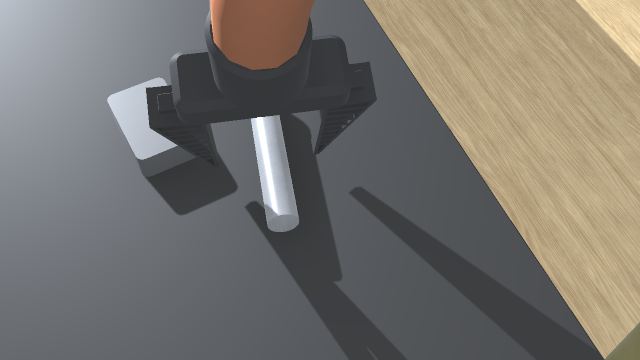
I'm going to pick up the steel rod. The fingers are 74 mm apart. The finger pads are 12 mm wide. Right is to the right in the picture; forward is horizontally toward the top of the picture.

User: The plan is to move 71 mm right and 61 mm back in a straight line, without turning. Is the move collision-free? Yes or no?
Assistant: No
